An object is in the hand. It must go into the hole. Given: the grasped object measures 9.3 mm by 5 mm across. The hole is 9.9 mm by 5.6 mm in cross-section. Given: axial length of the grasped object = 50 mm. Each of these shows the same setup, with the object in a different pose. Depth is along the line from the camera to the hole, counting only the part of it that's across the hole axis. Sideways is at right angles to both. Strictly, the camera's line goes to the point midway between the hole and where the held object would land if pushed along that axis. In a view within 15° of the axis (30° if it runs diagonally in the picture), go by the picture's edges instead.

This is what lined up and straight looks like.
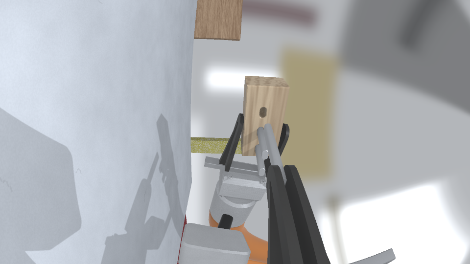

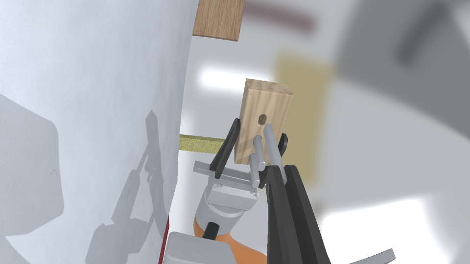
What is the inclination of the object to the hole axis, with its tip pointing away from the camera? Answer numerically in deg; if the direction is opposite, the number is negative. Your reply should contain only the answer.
0
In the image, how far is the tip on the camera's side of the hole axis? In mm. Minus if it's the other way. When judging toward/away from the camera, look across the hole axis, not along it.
-1.9
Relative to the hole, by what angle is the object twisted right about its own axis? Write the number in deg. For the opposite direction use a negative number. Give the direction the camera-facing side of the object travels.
1
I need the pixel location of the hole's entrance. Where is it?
[262, 120]

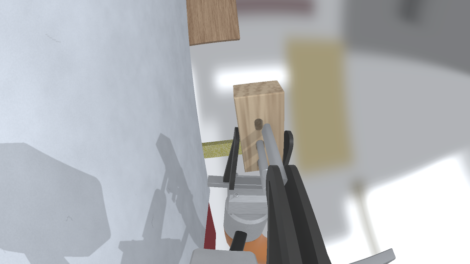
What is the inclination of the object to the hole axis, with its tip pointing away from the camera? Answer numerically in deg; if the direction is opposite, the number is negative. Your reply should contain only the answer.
0
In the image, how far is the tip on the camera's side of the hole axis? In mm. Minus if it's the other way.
-3.5
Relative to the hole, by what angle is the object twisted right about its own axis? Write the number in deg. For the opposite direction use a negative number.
20
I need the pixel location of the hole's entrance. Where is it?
[258, 125]

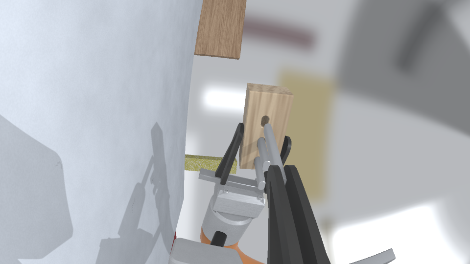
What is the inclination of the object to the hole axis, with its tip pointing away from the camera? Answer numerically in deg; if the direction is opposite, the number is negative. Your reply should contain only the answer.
-6
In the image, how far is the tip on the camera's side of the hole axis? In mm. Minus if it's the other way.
0.1
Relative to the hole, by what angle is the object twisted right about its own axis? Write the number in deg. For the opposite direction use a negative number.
-3
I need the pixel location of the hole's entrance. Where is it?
[264, 122]

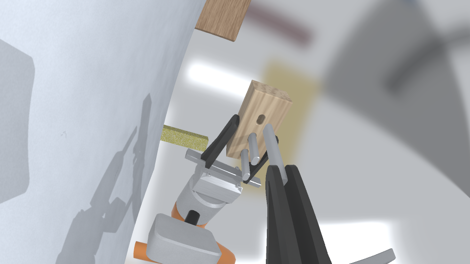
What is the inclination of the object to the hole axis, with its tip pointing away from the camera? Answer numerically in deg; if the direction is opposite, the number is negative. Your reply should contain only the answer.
0
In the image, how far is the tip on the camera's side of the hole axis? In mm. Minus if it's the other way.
5.3
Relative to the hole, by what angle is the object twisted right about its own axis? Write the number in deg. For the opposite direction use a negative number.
0
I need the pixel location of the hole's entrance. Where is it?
[260, 120]

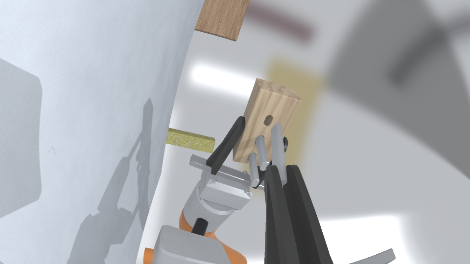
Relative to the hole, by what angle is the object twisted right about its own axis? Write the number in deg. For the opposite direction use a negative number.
13
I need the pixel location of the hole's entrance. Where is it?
[268, 121]

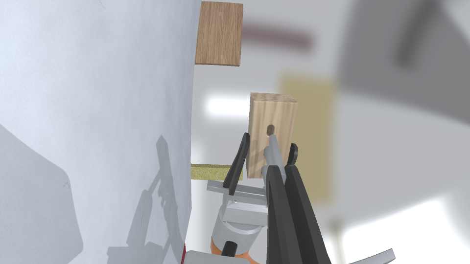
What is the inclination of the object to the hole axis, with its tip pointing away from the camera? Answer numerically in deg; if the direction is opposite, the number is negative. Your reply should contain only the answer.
7
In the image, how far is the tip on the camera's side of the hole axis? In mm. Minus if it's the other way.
-3.7
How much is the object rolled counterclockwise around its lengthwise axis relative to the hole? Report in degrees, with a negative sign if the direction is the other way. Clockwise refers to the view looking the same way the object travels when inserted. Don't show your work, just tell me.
-2
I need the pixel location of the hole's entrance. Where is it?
[270, 131]

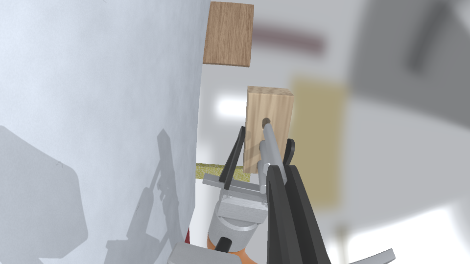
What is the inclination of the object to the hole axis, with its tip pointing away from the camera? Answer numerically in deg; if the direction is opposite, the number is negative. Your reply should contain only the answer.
-9
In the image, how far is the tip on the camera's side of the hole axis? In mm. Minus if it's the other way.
0.1
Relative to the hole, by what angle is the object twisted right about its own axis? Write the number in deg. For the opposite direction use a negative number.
8
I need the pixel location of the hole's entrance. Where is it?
[265, 124]
